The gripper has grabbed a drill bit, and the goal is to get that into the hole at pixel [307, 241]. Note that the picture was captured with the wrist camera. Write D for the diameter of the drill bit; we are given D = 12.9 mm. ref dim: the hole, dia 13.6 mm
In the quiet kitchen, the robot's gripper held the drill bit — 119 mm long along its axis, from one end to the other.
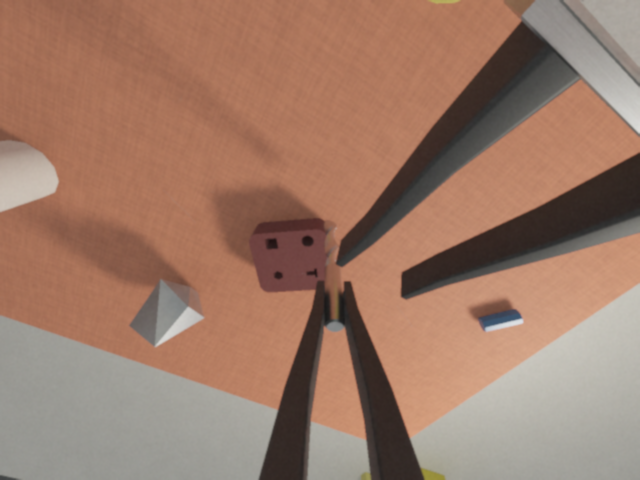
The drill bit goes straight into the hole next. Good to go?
No. Tilt the drill bit's back end 8° towards the camera, pivoting on its leading end. Shift the drill bit 22.5 mm left and 27.3 mm away from the camera. Then push it straight in.
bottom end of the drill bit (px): [330, 223]
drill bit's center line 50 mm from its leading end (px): [332, 255]
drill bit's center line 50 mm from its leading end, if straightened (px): [331, 248]
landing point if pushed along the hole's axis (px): [330, 219]
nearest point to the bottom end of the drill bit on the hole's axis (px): [306, 245]
